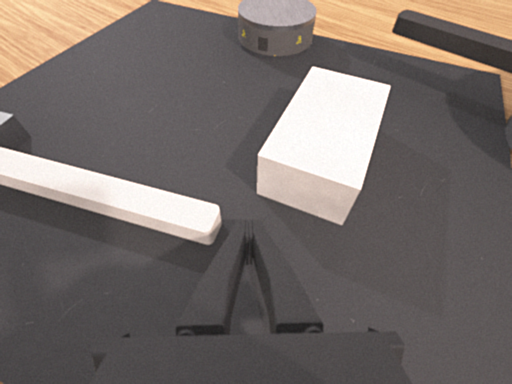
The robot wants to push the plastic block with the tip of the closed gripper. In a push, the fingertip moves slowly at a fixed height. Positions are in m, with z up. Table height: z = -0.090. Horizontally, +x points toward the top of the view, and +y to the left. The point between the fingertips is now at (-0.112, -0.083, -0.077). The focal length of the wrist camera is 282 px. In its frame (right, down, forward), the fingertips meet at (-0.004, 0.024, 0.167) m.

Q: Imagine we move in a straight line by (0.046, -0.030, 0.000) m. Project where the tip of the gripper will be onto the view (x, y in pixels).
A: (294, 173)

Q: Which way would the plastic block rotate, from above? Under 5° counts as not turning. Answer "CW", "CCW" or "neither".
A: neither
